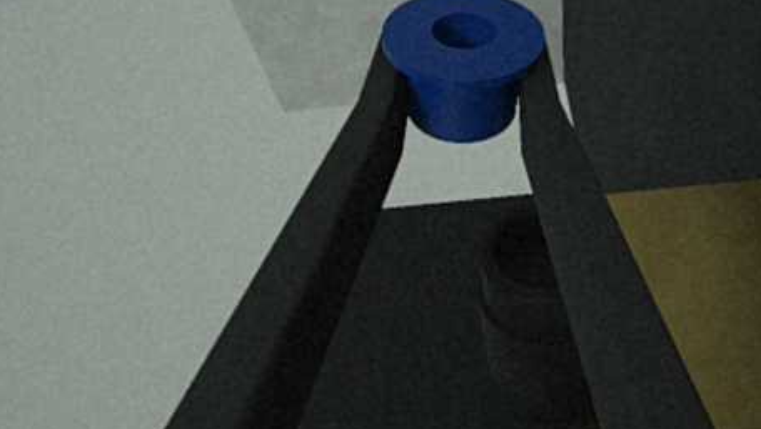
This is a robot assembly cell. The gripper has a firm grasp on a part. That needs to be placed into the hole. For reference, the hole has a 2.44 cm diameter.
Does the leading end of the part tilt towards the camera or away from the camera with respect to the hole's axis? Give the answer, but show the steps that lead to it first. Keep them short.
If it were straight, the part would be seen about 55° from end-on
It's seen about 49° from end-on
Its rear end leans 55 - 49 = 6° towards the camera, so its leading end points away from the camera
Answer: Away
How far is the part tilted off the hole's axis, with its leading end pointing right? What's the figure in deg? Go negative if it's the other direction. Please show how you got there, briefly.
Leading end at [461, 105]
10 mm back along its center line: [462, 68]
If it were straight, that would be at [455, 65]
The difference has a component of 7.1 px right
At about 4.84 px/mm, that's 7.1 / 4.84 = 1.5 mm
Its rear end leans asin(1.5 / 10) = 9° that way, so its leading end points left
Answer: -9
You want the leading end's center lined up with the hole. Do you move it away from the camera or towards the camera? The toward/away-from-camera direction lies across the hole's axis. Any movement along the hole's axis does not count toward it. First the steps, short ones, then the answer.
Leading end at [461, 105], hole at [542, 245]
Gap along the axis ≈ 42.6 mm
Pushed straight in, it lands at [482, 241]
Its miss has a component of 11.1 px away from the camera
Scale that way ≈ 3.11 px/mm
Offset = 11.1 / 3.11 = 3.6 mm
Answer: Towards
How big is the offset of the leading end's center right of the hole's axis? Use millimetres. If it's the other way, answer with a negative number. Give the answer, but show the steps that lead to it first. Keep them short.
Leading end at [461, 105], hole at [542, 245]
Gap along the axis ≈ 42.6 mm
Pushed straight in, it lands at [482, 241]
Its miss has a component of 59.0 px left
Scale that way ≈ 4.0 px/mm
Offset = 59.0 / 4.0 = 14.8 mm
Answer: -14.8
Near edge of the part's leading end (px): [462, 143]
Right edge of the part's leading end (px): [516, 104]
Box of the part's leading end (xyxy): [406, 71, 516, 143]
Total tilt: 10°
